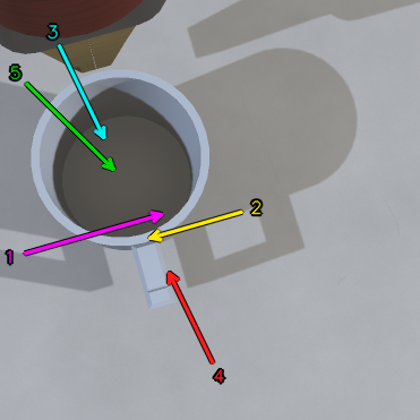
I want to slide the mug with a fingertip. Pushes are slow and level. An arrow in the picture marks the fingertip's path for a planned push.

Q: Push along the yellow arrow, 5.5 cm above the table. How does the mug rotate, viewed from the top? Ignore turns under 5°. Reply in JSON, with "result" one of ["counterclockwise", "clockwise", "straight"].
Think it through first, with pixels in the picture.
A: The push goes from [241, 212] to [150, 237].
In the picture, it goes mostly left.
The center of mass is at [127, 183]. Projected to the push's height, it's at [126, 178].
The push's line passes below the center of mass.
Pushing left, below the center of mass, turns it clockwise.
Answer: {"result": "clockwise"}
